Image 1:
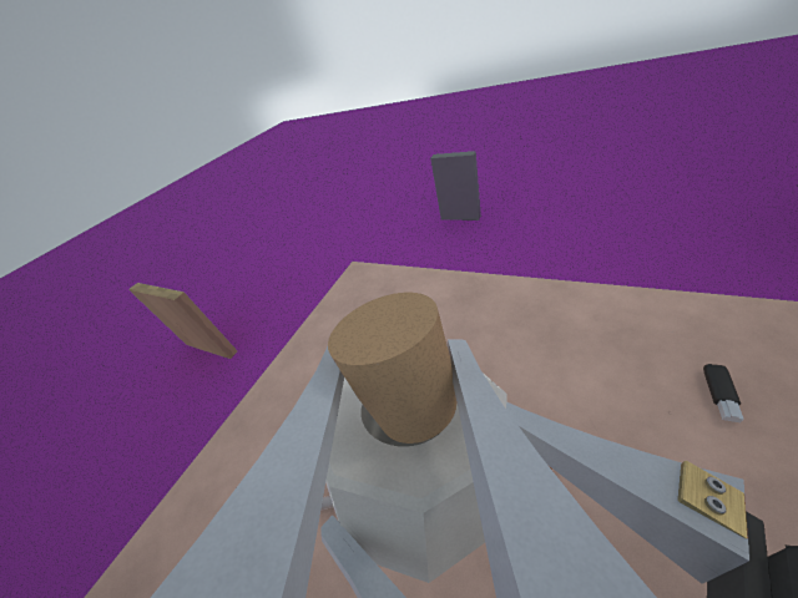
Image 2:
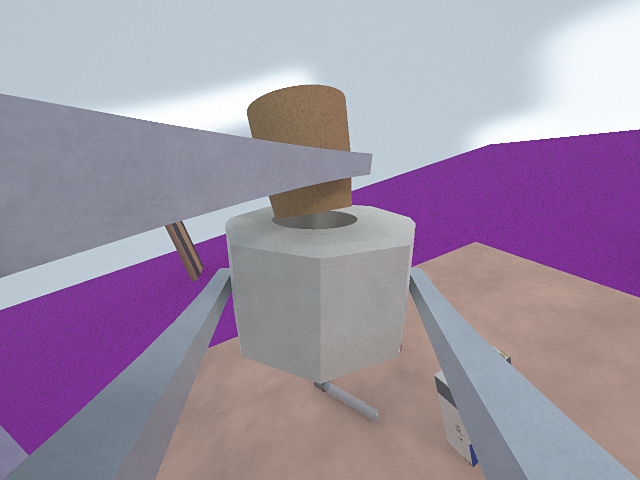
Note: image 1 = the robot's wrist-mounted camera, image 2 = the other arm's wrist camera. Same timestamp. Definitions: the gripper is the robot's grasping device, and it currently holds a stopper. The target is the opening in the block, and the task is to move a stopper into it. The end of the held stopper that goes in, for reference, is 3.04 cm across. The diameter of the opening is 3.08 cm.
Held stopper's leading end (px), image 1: [417, 407]
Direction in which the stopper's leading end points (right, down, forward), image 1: [0.31, 0.84, 0.44]
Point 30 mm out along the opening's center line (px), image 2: [314, 129]
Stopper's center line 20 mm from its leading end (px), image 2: [304, 152]
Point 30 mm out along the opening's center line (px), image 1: [398, 333]
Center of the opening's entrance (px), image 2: [314, 218]
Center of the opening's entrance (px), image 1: [405, 406]
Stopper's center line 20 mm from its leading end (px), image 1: [397, 361]
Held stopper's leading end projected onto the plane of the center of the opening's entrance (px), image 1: [417, 414]
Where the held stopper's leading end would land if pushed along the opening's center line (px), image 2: [313, 221]
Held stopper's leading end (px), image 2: [313, 212]

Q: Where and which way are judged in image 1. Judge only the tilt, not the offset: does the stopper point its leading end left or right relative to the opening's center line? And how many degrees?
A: 14° right

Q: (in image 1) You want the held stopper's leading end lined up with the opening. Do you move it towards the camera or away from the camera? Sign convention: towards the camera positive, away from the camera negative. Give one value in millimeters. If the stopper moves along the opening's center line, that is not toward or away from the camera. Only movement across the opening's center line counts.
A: -3.7

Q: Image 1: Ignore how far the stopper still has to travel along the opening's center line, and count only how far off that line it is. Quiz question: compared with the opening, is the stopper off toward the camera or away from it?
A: Toward it

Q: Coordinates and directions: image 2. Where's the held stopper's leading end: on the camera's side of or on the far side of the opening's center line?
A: Camera's side

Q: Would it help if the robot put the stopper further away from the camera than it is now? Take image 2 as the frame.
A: Yes
